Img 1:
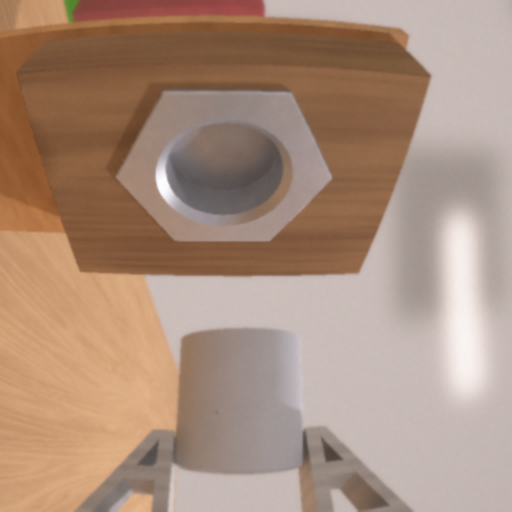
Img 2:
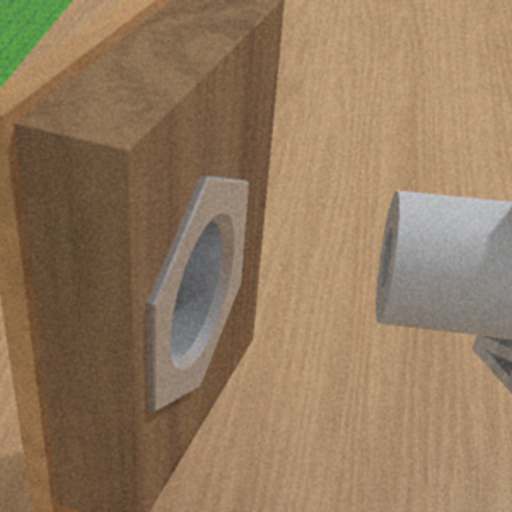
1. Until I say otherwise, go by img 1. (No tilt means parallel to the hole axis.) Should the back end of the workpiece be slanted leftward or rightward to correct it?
It should be slanted rightward.

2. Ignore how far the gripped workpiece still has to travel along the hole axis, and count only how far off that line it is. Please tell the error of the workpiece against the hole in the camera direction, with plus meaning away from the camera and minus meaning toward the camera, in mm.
+22 mm

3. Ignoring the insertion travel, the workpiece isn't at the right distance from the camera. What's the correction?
Bring it closer to the camera.

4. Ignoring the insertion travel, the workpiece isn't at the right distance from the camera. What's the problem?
It's too far from the camera.

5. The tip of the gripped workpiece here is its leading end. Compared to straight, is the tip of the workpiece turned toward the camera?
Yes

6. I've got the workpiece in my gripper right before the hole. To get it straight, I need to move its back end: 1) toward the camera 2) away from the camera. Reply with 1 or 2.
1

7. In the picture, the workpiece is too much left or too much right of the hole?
Too much right
